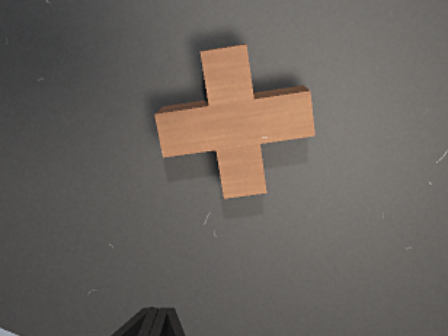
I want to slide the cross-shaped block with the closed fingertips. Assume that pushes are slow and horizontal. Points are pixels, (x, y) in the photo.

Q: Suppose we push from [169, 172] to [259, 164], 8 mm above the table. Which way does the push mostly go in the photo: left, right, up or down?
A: right

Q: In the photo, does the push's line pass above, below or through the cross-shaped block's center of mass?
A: Below it

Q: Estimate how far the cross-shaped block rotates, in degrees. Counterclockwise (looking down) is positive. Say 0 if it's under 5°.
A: 34
